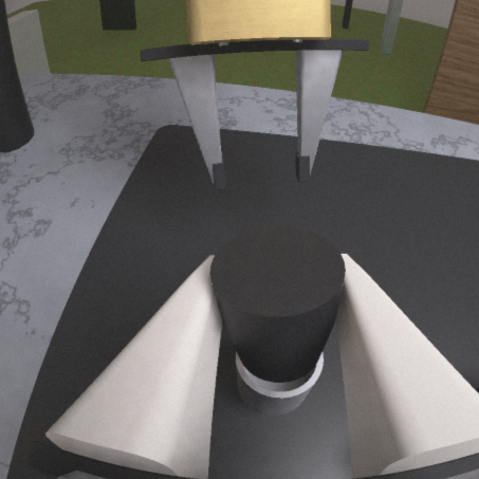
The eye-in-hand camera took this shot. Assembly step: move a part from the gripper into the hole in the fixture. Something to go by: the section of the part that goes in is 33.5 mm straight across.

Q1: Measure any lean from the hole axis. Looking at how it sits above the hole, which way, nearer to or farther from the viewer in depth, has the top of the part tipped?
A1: Away from the viewer
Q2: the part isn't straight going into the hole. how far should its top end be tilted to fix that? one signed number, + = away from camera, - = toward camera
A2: -12.0°
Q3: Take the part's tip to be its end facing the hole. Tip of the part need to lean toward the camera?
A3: No
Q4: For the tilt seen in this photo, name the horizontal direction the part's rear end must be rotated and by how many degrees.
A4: Right, 8.4°
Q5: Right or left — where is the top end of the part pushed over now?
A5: It is pushed over to the left.
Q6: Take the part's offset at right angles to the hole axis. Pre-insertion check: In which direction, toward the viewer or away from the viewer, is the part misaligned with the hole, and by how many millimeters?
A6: Toward the viewer, 12 mm
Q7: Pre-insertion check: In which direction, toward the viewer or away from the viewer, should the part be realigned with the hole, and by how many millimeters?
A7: Away from the viewer, 12 mm
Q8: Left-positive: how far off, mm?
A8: 1 mm
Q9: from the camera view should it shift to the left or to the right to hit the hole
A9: to the right
